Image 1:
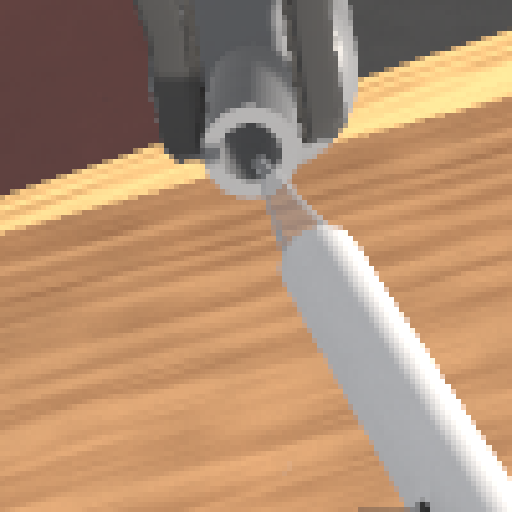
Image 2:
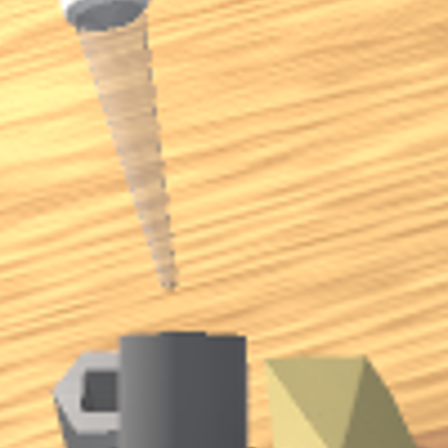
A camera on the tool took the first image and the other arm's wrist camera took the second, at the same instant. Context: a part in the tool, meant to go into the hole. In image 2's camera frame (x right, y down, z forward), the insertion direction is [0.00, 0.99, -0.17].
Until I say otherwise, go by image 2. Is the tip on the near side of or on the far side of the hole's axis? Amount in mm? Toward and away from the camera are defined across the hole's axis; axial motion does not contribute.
near side, 0.3 mm
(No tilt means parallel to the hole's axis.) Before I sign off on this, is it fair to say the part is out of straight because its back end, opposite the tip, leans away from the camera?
Yes
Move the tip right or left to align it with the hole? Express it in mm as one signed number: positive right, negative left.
1.3
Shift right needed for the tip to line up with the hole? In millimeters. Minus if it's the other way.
1.3
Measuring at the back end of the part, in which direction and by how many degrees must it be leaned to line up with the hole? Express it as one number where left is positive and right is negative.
-12°
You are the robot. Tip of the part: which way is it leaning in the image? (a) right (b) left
a
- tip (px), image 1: (259,161)
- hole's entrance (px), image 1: (250,152)
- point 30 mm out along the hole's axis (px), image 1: (248,229)
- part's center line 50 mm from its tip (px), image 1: (360,331)
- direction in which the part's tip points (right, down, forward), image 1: [-0.29, -0.39, 0.87]
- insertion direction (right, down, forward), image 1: [-0.06, -0.33, 0.94]
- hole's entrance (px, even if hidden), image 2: (182,338)
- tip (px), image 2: (170,287)
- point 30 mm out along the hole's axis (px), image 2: (182,58)
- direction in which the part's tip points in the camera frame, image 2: [0.21, 0.94, -0.27]
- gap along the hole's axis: 5.3 mm
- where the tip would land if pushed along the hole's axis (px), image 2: (170,337)
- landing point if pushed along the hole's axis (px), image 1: (259,148)
